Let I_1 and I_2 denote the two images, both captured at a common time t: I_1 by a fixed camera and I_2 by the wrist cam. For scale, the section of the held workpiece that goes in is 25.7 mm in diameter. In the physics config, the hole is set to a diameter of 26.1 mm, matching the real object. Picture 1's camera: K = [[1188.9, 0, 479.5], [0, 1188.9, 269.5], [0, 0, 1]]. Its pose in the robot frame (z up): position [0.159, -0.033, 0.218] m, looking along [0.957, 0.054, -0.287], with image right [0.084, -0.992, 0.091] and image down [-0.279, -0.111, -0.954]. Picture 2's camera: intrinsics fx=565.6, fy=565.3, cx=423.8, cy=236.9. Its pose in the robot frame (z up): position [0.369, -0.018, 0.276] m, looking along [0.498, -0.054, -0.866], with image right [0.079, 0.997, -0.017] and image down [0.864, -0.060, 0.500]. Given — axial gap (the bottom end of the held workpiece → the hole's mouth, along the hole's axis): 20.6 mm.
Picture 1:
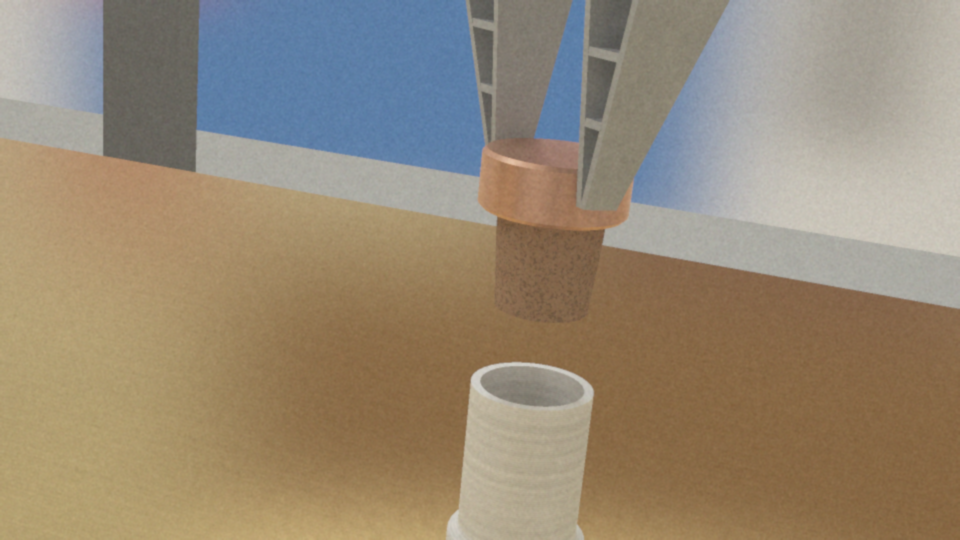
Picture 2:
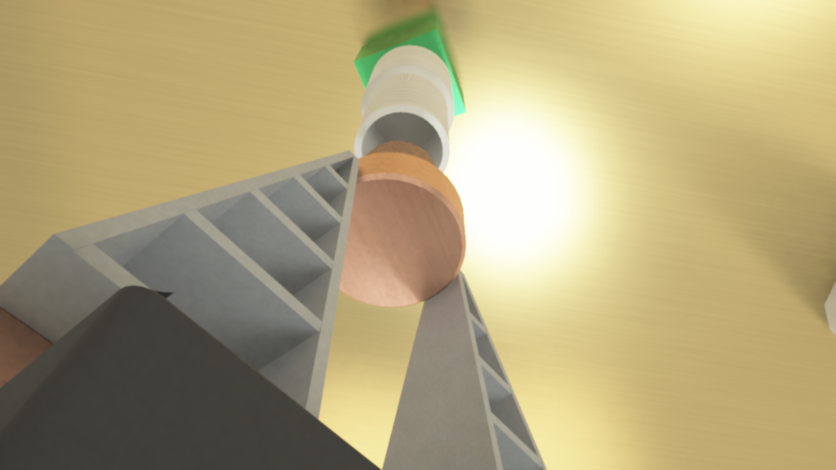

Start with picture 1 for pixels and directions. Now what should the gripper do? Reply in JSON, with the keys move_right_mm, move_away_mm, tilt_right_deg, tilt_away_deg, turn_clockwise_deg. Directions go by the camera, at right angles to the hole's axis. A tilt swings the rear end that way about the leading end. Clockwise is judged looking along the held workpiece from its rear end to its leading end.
{"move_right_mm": 0.0, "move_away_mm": -0.1, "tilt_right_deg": 0, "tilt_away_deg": 0, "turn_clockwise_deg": 0}
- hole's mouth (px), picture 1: x=532, y=385
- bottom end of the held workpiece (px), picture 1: x=540, y=306
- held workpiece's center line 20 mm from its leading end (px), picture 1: x=550, y=227
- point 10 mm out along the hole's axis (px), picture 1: x=536, y=347
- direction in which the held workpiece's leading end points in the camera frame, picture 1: [-0.10, 0.95, 0.29]
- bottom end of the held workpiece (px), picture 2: x=398, y=178
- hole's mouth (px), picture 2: x=402, y=151
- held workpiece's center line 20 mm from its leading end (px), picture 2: x=393, y=210
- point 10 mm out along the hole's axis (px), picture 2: x=400, y=164
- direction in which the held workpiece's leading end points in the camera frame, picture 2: [0.02, -0.50, 0.87]
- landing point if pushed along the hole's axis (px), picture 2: x=402, y=152
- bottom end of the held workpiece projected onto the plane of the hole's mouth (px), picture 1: x=532, y=385
